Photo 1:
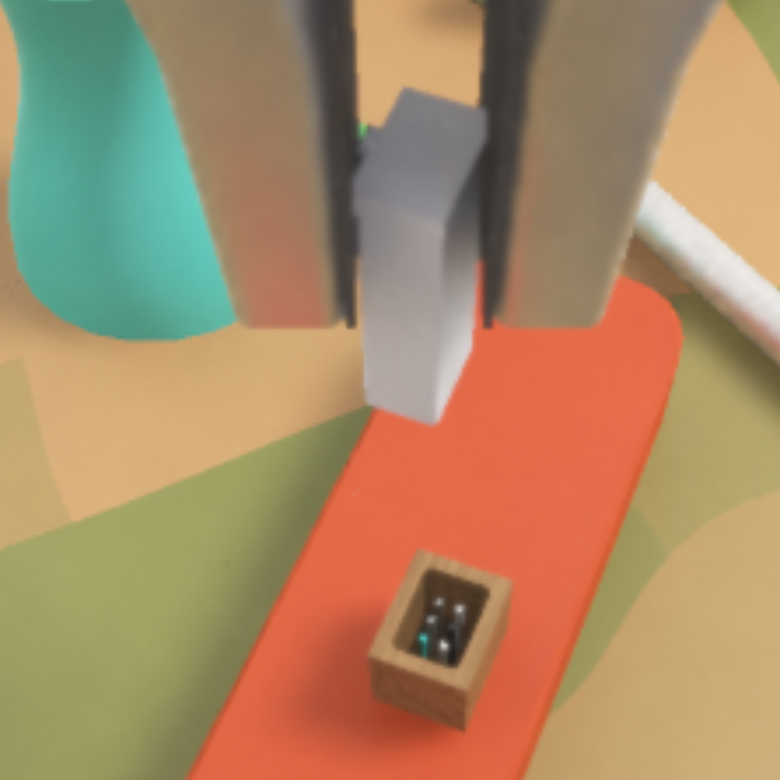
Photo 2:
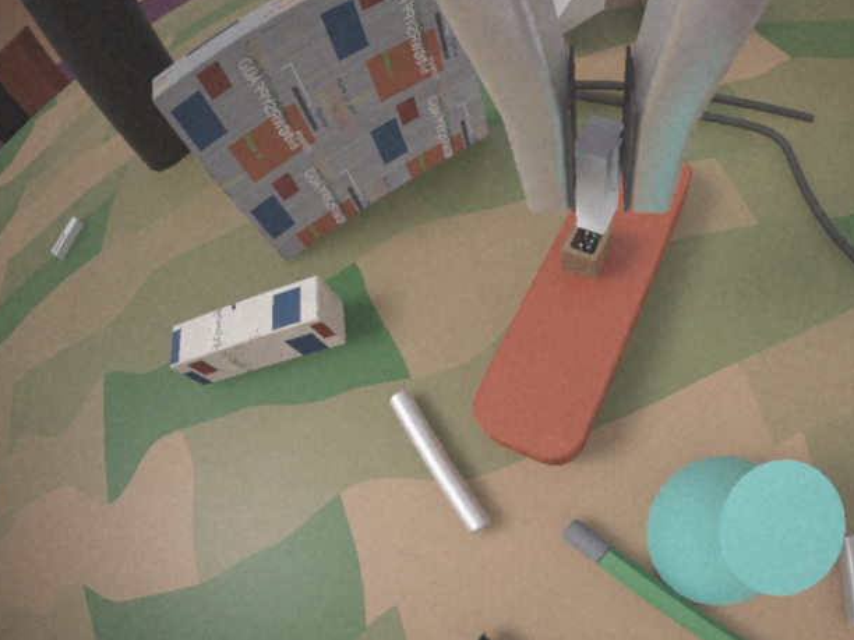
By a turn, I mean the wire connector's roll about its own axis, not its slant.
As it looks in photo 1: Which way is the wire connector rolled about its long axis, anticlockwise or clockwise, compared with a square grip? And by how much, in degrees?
clockwise, 22°
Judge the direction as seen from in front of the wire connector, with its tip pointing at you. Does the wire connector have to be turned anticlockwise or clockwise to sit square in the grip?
clockwise
